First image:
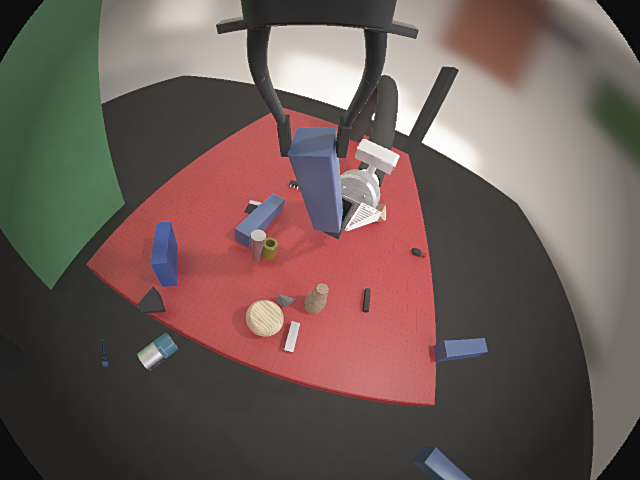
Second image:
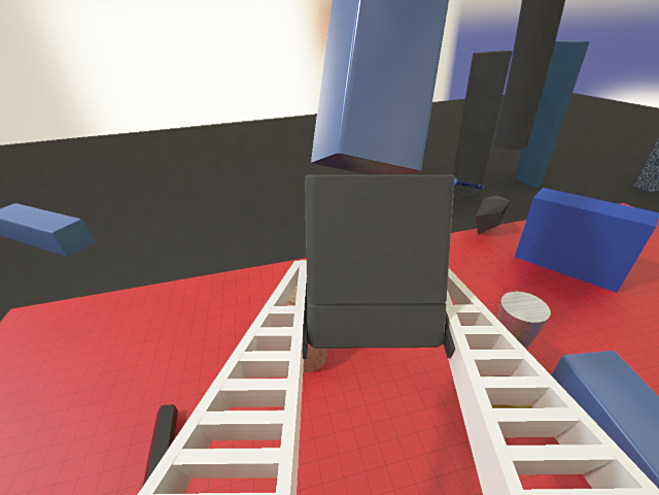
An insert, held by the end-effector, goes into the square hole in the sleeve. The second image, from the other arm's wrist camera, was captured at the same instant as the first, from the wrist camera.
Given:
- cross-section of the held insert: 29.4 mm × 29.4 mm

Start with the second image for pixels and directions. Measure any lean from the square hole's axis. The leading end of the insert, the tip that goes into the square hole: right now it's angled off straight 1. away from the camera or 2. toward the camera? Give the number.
2

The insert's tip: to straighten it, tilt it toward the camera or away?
Away, by 5.0°.

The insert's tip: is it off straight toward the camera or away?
Toward, by 5.0°.

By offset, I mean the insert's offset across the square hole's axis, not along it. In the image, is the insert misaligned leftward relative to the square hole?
Yes

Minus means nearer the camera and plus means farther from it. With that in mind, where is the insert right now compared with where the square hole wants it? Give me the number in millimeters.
+20.8 mm

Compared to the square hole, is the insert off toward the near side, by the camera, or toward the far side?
Toward the far side, 20.8 mm.

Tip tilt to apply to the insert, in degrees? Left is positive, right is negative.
-7.6°

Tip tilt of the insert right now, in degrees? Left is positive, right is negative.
+7.6°

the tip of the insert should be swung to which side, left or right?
right
